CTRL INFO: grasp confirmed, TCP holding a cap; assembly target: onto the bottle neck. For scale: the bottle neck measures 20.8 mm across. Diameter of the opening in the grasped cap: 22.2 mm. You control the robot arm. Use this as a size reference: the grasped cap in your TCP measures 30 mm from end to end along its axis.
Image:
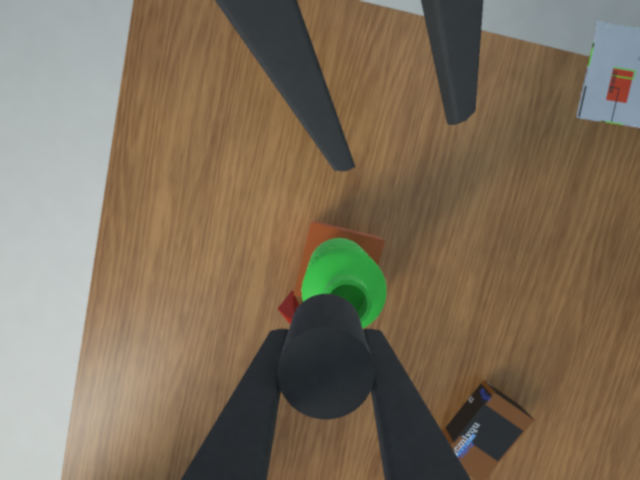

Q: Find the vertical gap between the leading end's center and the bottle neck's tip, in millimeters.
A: 11.4 mm
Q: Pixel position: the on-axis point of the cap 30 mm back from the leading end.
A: (325,373)
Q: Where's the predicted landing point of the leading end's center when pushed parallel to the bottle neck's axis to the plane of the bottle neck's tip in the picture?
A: (325,315)
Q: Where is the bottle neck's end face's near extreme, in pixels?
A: (344,281)
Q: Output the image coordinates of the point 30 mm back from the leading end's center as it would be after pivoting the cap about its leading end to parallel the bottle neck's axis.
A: (325,373)
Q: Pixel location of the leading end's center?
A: (325,327)
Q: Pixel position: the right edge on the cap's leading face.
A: (360,323)
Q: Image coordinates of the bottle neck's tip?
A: (346,304)
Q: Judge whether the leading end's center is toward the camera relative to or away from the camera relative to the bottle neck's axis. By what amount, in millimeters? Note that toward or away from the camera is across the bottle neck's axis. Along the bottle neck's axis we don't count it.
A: Away, 4.0 mm
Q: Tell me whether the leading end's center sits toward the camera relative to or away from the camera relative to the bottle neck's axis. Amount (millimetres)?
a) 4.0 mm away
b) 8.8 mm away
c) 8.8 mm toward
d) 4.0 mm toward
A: a
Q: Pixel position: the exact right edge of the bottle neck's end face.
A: (370,301)
